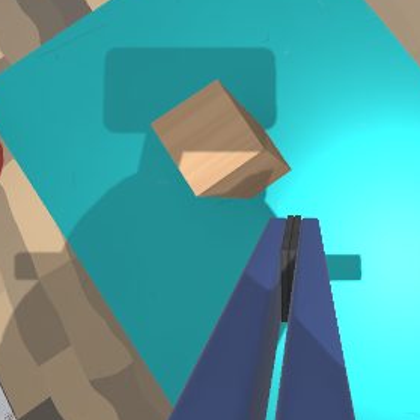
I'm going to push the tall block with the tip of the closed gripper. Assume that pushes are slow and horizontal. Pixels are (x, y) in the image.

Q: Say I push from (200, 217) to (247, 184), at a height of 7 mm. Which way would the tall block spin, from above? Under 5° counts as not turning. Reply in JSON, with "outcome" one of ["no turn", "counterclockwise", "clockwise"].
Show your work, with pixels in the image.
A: In the image, it goes mostly right.
The center of mass is at (237, 152). Projected to the push's height, it's at (255, 161).
The push's line passes below the center of mass.
Pushing right, below the center of mass, turns it counterclockwise.
Answer: {"outcome": "counterclockwise"}
